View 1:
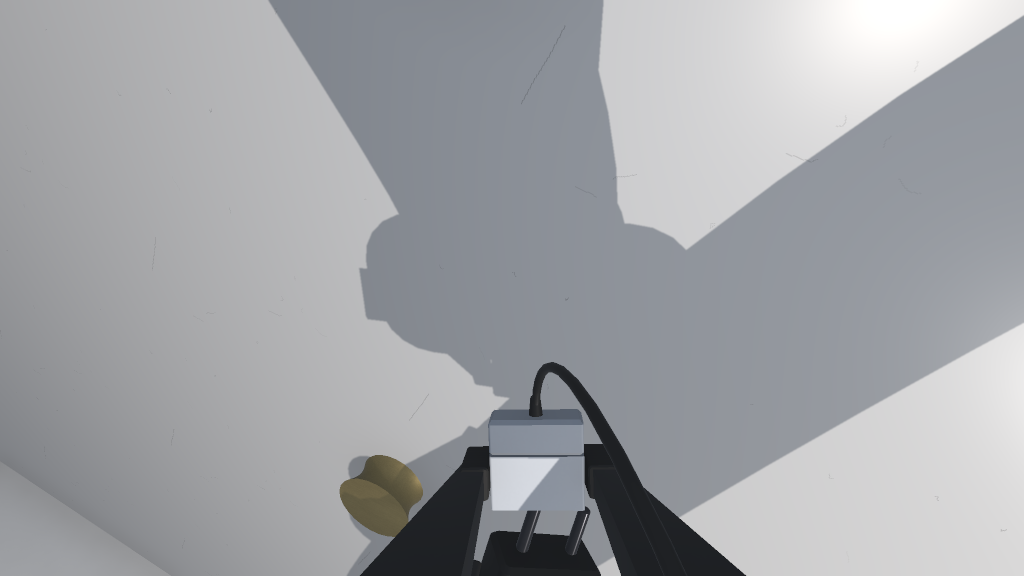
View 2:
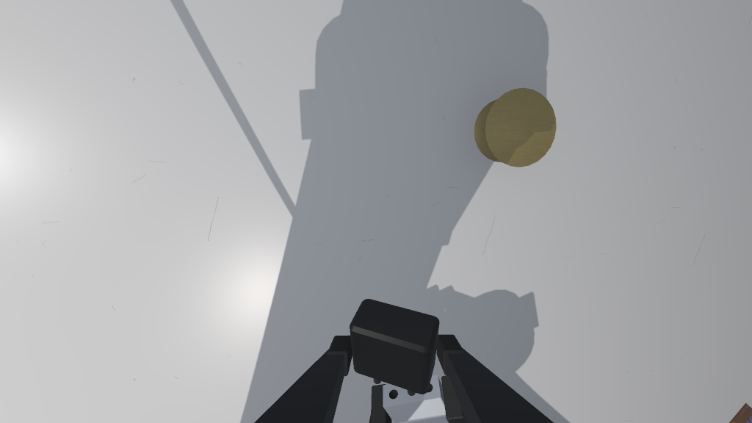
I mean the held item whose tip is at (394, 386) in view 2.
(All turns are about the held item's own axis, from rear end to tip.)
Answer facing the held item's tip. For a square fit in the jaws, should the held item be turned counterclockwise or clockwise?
clockwise
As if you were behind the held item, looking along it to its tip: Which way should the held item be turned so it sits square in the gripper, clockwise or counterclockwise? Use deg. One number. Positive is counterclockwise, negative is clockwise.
20.0
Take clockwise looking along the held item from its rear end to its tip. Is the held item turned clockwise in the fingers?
yes
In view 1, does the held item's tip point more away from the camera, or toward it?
toward
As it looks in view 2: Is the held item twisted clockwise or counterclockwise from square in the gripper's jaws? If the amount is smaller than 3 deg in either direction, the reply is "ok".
clockwise
